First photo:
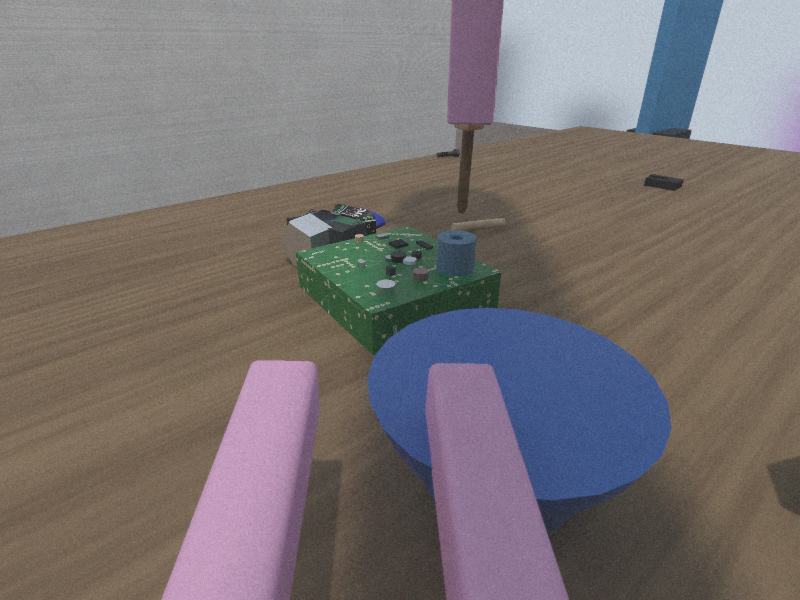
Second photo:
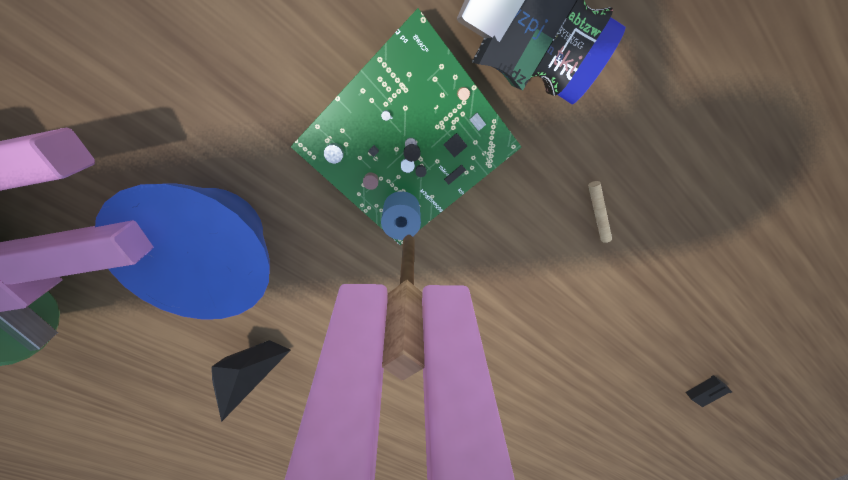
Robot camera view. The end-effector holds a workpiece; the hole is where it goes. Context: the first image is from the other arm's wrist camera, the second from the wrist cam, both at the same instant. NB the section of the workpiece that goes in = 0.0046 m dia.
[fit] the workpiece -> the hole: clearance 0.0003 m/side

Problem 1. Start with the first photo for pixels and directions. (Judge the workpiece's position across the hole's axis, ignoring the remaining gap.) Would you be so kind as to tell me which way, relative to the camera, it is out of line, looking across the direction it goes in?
Away from the camera
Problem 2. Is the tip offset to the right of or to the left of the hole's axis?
Right
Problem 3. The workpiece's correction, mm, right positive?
-1.4 mm
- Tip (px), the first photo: (461, 212)
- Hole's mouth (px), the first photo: (456, 237)
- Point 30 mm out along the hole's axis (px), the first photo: (460, 166)
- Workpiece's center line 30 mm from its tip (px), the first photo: (467, 139)
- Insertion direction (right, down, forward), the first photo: [0.00, 0.88, 0.48]
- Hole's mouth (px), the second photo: (401, 222)
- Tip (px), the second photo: (409, 236)
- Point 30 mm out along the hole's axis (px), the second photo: (399, 262)
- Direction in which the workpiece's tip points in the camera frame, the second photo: [-0.01, -0.53, 0.85]
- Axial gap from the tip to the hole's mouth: 9.9 mm
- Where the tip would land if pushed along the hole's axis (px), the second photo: (409, 225)
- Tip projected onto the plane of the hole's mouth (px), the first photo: (460, 234)
